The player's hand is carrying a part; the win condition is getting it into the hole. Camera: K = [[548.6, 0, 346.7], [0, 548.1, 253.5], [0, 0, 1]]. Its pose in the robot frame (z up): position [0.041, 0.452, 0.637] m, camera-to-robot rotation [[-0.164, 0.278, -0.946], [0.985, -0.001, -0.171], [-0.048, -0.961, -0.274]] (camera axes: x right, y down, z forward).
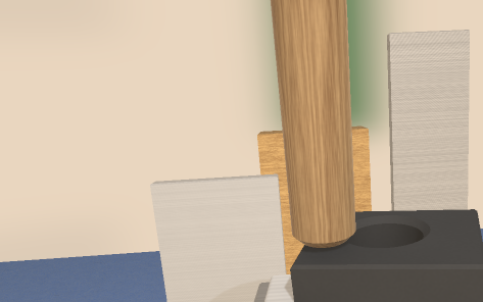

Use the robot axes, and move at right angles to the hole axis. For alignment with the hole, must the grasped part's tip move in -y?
no
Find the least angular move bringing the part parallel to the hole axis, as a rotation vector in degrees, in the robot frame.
[2, -1, 0]
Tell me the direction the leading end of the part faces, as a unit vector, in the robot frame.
[-0.15, -0.03, -0.99]
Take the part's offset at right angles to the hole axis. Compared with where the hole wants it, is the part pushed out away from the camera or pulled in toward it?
Pulled in
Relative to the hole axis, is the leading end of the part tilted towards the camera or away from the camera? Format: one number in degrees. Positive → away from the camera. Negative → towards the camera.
1
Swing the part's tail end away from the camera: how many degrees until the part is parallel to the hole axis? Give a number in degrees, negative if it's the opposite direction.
1
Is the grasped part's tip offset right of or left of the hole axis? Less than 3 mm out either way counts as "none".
left
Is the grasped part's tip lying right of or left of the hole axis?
left
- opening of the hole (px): [384, 230]
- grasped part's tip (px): [324, 238]
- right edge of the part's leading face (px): [347, 237]
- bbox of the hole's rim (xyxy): [346, 217, 423, 245]
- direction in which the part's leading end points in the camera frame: [0.04, 0.91, 0.42]
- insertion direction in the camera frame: [0.07, 0.92, 0.39]
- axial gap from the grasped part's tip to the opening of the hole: 2 mm
